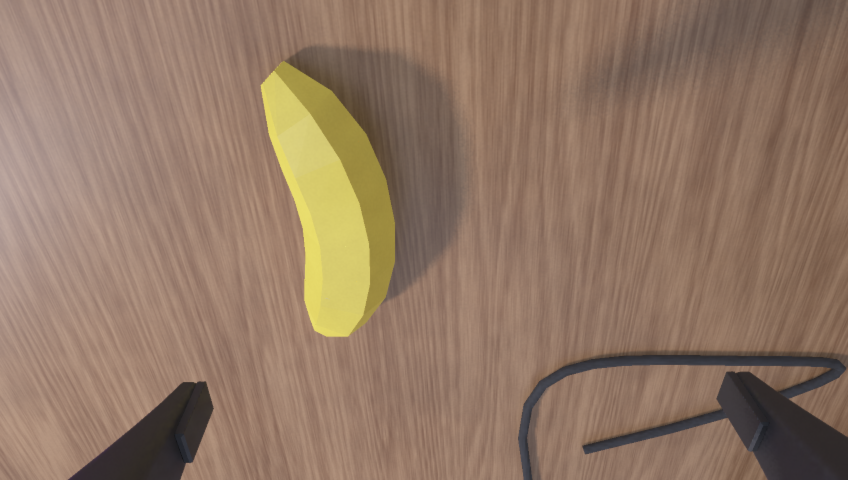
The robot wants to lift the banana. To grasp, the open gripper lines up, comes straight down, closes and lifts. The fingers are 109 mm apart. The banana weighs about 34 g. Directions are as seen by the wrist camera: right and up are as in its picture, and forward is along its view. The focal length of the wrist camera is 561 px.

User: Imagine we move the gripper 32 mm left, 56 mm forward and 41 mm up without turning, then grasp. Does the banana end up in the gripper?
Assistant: Yes

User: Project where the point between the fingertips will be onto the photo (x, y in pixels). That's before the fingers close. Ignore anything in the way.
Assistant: [351, 212]

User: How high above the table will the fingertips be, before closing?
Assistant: 5 mm

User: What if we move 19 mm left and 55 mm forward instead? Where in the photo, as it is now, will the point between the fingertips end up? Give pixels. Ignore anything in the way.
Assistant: [393, 342]

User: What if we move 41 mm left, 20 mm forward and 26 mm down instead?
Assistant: [297, 474]

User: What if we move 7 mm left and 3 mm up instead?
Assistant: [432, 373]

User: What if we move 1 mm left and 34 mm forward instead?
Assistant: [451, 356]

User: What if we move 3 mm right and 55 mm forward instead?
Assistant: [464, 342]

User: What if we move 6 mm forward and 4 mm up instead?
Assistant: [464, 364]

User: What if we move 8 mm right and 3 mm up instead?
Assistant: [506, 377]
